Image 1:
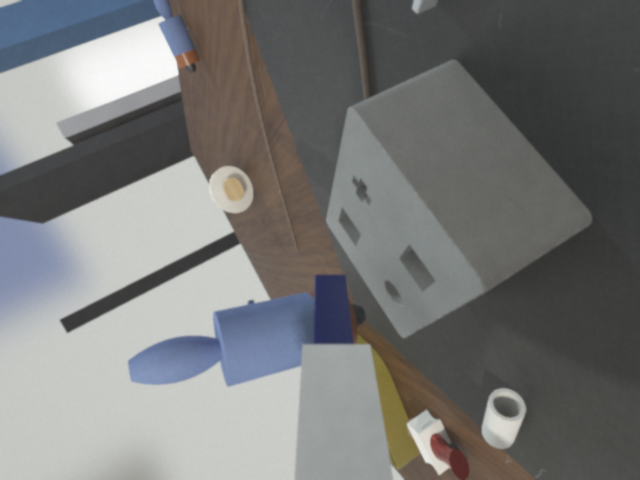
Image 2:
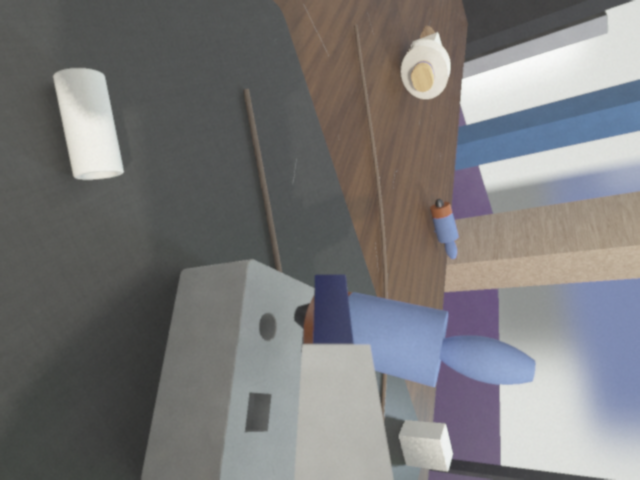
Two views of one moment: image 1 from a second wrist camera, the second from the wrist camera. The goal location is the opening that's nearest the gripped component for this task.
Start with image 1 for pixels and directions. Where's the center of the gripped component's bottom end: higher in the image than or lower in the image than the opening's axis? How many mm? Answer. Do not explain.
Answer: 0 mm

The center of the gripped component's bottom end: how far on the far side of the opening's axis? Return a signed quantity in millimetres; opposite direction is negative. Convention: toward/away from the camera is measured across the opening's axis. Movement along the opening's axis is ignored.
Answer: 4

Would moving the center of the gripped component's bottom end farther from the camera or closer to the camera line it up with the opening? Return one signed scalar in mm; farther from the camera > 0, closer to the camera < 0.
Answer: -4

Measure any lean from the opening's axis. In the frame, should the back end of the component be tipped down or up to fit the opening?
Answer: down

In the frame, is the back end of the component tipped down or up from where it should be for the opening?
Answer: up

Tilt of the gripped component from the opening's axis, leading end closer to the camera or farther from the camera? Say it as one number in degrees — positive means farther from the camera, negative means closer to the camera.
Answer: 11

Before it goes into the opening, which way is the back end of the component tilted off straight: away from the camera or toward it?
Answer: The back end is tilted 11° toward the camera.
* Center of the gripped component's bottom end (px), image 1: x=362, y=313
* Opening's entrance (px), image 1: x=393, y=293
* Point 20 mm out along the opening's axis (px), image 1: x=344, y=322
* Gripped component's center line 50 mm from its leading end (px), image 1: x=217, y=349
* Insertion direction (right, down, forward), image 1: [0.85, -0.46, 0.24]
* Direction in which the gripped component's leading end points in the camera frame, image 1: [0.92, -0.16, 0.35]
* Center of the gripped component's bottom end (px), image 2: x=297, y=313
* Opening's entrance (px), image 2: x=268, y=326
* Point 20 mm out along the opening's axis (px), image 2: x=315, y=324
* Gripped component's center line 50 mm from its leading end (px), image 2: x=444, y=349
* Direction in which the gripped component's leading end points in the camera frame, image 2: [-0.92, -0.16, 0.35]
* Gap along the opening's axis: 12 mm
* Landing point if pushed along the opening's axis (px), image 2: x=269, y=315
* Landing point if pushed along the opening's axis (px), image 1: x=390, y=296

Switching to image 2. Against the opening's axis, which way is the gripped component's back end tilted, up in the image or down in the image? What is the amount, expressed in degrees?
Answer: Down, 15 degrees

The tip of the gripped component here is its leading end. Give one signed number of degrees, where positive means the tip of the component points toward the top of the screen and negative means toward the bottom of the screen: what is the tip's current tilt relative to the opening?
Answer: 15
